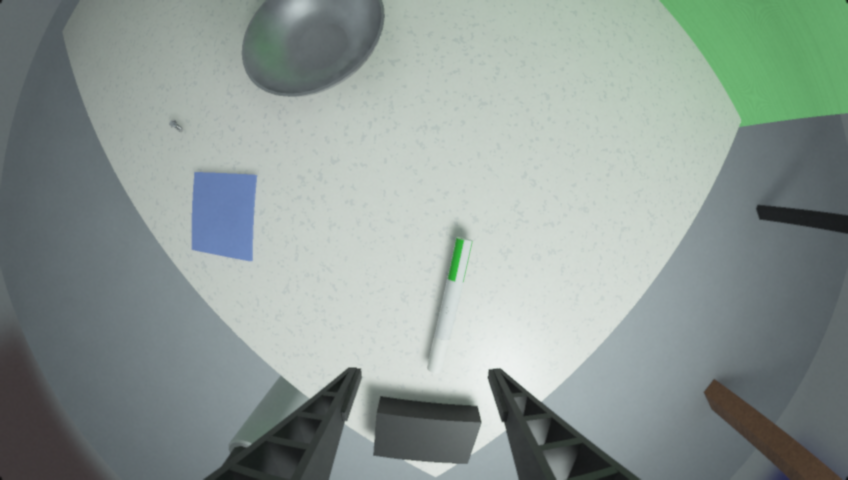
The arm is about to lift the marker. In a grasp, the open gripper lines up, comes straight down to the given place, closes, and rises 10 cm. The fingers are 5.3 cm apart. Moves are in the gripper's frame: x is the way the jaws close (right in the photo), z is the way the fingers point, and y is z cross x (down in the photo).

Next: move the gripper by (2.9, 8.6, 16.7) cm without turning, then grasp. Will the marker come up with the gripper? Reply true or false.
true

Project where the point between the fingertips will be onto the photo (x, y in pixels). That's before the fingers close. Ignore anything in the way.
(452, 354)

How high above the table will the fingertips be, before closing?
0.7 cm

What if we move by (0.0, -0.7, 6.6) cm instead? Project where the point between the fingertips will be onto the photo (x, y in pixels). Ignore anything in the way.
(425, 305)

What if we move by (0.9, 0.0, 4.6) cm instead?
(440, 329)

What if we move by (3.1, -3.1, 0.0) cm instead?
(505, 305)

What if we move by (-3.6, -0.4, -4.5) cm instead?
(304, 433)

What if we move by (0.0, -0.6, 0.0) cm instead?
(424, 362)

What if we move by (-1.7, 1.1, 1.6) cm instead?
(389, 374)

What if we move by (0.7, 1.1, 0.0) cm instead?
(439, 395)
